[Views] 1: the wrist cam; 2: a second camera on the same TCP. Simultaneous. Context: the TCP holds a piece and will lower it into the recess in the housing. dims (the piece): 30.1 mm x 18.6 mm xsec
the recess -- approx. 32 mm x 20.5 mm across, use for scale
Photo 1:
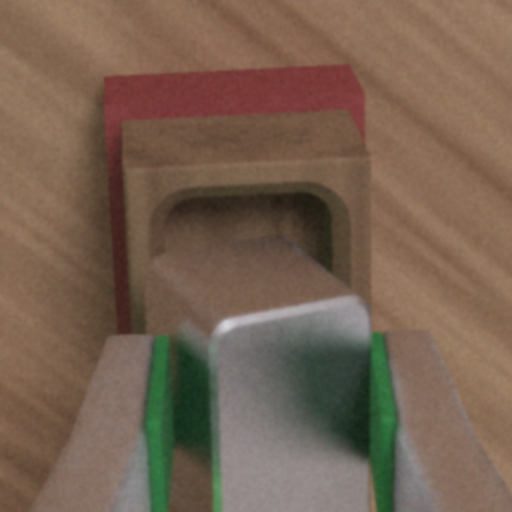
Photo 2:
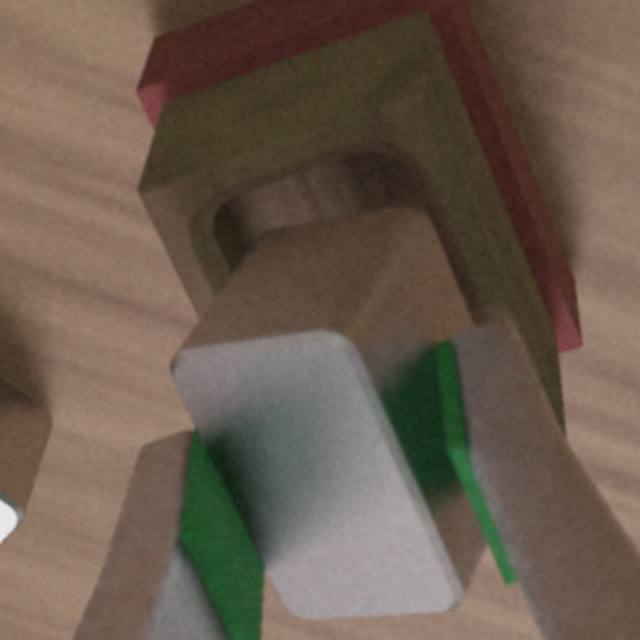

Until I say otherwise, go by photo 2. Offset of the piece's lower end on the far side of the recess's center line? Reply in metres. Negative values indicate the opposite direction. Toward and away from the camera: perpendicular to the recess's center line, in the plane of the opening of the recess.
-0.002
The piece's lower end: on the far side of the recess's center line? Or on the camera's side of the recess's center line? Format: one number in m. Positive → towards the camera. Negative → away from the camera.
+0.002
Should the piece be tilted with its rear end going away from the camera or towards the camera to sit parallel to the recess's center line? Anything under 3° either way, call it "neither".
towards
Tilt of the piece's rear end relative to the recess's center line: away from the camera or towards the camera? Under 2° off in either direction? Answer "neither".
away
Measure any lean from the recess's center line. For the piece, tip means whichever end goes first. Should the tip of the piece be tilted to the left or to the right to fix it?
The tip should be tilted to the left.
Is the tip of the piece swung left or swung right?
It's swung right.
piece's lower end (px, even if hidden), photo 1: (221, 361)
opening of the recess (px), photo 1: (252, 323)
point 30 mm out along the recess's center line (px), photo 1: (274, 434)
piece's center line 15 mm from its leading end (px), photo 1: (272, 414)
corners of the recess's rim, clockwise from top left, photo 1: (163, 204), (334, 195), (336, 435), (174, 444)
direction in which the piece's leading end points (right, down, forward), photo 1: [-0.35, -0.32, 0.88]
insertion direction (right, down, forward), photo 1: [-0.04, -0.34, 0.94]
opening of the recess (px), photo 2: (356, 320)
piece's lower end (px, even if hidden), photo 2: (393, 349)
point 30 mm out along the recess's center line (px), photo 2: (342, 495)
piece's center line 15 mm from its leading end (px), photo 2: (338, 444)
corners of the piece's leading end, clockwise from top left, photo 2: (258, 234), (421, 206), (527, 462), (368, 478)
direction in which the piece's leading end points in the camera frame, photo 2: [0.38, -0.53, 0.76]
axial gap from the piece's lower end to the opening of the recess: 0.009 m
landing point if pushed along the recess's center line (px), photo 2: (395, 301)
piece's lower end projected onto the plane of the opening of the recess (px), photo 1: (216, 330)
